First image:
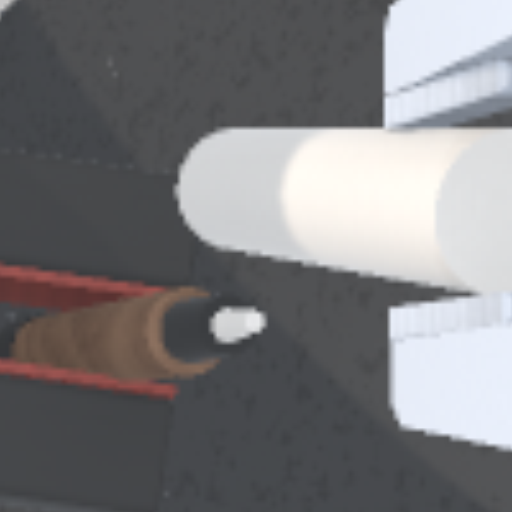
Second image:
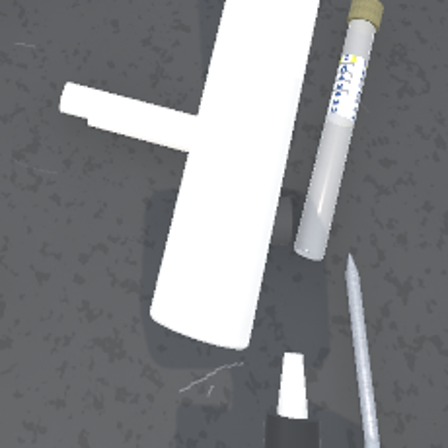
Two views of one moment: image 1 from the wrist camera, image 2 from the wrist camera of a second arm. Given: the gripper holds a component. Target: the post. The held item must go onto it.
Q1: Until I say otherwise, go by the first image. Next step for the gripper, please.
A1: Swing the component's tail end 7 deg toward the top of the picture and 8 deg further from the camera, pivoting on its leading end. Move the component 12 mm toward the bottom of the picture. Then slide it straight on.
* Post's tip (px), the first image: (254, 321)
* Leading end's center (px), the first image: (233, 188)
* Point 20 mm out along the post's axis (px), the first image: (364, 304)
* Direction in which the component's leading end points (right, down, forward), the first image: [-0.18, -0.19, 0.96]
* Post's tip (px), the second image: (293, 353)
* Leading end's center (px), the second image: (197, 331)
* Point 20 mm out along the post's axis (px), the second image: (296, 157)
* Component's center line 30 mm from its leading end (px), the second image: (261, 46)
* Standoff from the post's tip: 1 mm
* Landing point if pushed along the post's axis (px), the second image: (196, 347)
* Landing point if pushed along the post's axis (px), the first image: (227, 190)
